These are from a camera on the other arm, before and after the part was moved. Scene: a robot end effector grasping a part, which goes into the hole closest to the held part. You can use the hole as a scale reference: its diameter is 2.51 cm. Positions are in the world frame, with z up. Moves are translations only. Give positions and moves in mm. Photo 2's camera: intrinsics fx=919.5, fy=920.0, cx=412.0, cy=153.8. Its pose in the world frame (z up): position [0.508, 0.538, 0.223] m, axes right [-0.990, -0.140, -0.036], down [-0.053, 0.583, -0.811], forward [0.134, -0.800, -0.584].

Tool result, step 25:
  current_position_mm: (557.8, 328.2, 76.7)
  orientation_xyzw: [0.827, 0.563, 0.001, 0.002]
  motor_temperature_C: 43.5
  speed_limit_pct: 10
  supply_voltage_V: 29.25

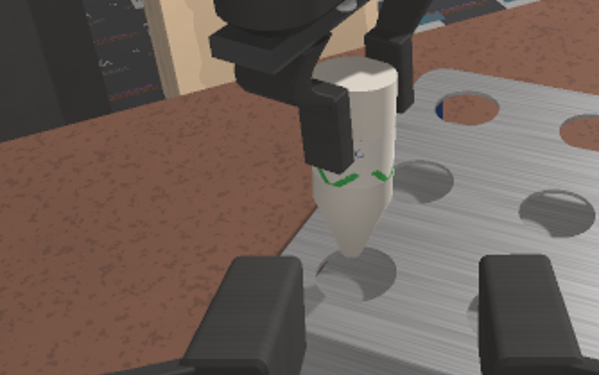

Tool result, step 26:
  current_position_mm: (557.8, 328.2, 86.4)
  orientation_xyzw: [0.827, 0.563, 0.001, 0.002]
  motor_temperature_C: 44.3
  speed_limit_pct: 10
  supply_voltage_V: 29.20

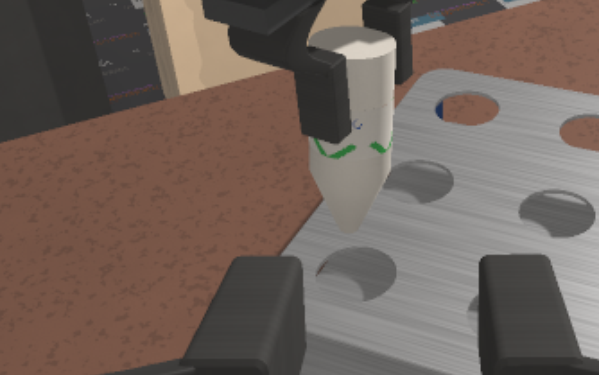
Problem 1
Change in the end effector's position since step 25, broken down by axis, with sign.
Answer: (0.0, 0.0, 9.7)

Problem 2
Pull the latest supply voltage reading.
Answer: 29.20 V

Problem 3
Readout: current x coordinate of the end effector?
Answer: 557.8 mm
